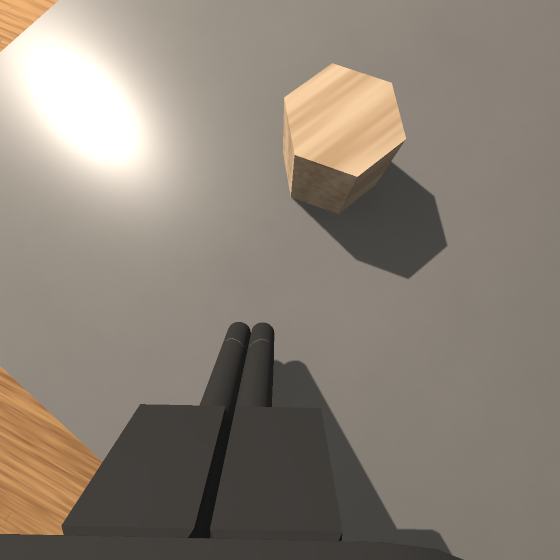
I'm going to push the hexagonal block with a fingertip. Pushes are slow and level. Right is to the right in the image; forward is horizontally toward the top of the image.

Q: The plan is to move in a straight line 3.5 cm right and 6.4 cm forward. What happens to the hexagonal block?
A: It slides, and turns counterclockwise by about 20° (seen from above).

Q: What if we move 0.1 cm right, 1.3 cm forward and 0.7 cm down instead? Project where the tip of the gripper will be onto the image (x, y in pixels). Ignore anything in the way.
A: [256, 310]
